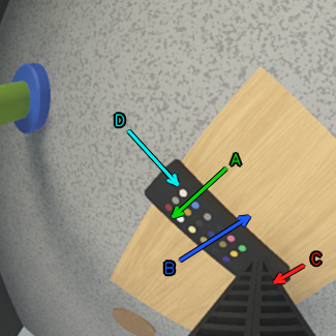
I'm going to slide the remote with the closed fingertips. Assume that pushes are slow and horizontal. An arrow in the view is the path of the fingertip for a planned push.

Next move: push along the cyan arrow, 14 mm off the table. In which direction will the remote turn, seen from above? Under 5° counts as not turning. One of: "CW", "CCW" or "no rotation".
no rotation
